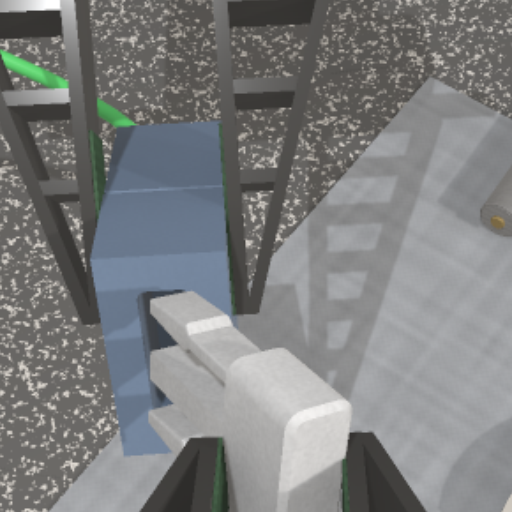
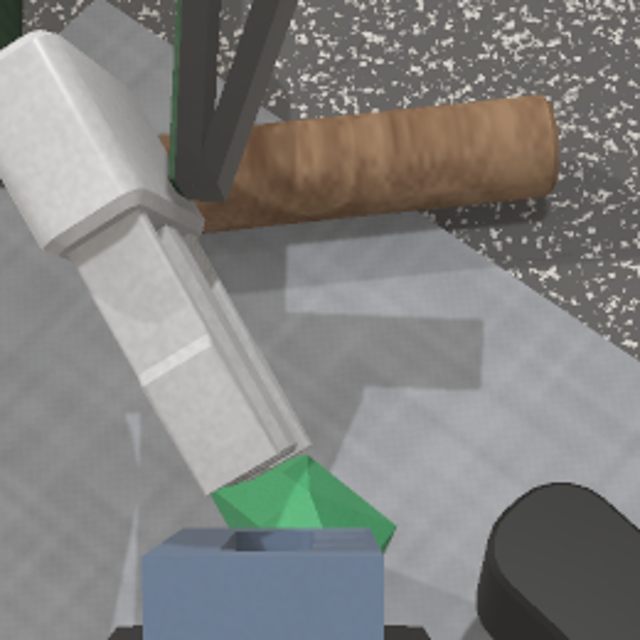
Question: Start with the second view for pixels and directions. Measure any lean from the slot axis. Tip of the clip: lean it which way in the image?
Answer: Left

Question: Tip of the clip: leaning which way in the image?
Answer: Right

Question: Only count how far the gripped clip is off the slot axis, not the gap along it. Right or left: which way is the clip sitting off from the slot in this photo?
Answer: left

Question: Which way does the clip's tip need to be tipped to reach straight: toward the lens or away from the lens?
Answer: Away from the lens, by 4°.

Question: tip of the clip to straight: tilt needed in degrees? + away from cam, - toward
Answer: +4°

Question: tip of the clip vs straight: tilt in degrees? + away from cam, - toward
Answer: -4°

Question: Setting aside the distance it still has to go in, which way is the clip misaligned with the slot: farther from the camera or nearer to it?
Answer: Nearer

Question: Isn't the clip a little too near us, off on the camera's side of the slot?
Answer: Yes
